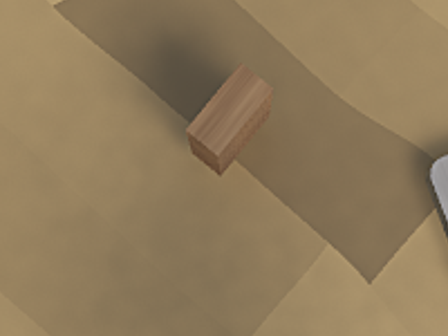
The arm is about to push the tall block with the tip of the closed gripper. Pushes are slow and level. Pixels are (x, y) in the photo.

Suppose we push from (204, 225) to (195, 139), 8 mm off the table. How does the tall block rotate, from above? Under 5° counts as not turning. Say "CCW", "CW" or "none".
CW
